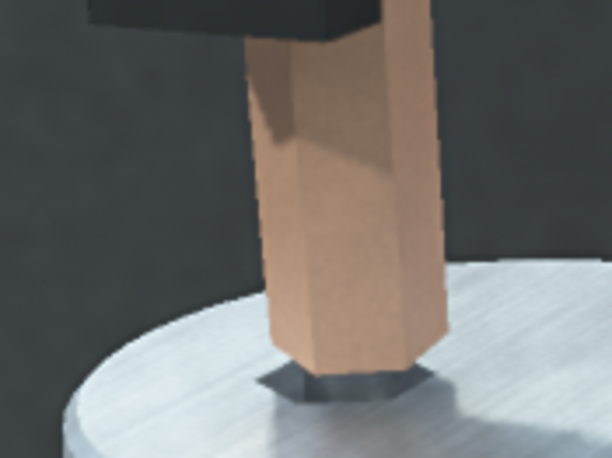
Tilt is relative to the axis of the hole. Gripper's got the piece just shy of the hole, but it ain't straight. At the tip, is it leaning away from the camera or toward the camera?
Away
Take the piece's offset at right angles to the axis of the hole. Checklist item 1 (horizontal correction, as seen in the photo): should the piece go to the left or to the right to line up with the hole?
Left
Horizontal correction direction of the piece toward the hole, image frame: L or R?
L
